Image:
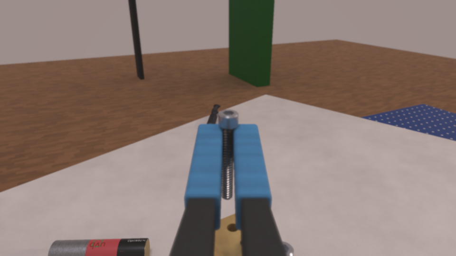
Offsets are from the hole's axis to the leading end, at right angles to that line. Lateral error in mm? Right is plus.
-3 mm
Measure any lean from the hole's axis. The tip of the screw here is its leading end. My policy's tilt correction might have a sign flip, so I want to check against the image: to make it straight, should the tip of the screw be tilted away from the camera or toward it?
The tip should be tilted toward the camera.
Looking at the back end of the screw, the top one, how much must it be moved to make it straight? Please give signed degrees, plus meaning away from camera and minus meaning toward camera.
+2.4°
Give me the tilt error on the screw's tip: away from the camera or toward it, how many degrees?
Away from the camera, 2.4°
